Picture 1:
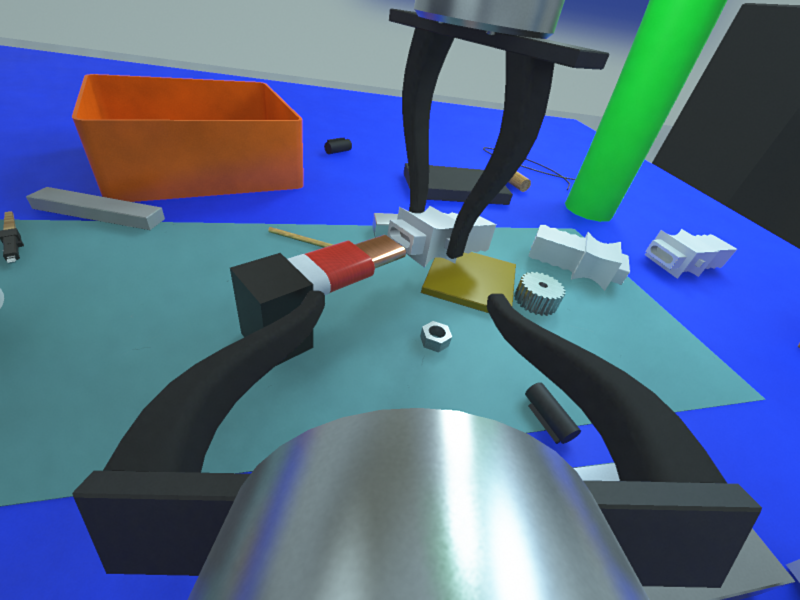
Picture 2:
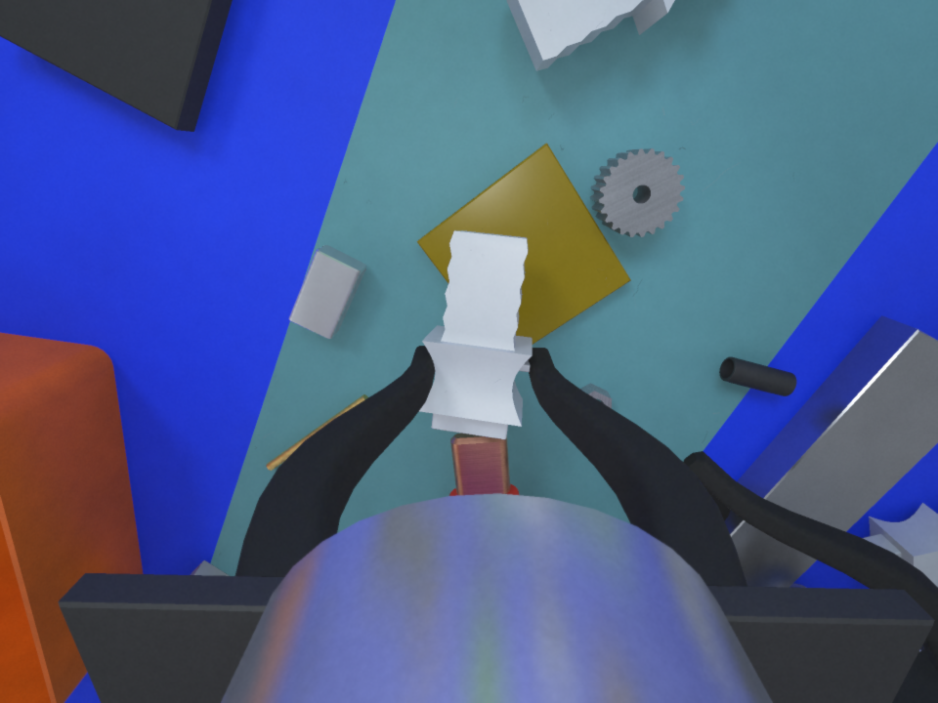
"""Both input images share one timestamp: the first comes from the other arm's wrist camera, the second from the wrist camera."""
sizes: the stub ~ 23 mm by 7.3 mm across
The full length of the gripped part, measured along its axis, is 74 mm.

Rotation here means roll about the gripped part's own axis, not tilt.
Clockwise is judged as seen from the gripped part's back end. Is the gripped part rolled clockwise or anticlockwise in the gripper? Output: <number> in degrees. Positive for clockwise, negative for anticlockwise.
6
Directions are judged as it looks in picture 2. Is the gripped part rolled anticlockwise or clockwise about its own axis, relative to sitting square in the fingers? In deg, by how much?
6° clockwise
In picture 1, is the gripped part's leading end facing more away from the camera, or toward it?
Toward
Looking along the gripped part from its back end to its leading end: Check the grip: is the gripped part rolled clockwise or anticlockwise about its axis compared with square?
Clockwise
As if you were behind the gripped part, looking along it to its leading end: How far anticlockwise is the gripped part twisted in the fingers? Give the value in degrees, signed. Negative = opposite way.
-6
